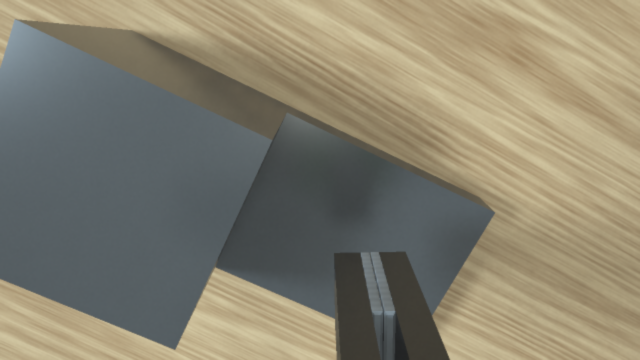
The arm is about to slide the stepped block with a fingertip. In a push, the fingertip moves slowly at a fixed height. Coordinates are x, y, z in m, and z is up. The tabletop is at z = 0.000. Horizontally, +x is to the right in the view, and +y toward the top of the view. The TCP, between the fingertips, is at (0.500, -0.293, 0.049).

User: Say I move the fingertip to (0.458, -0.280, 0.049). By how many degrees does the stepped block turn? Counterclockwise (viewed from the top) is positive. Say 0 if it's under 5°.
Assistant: 0
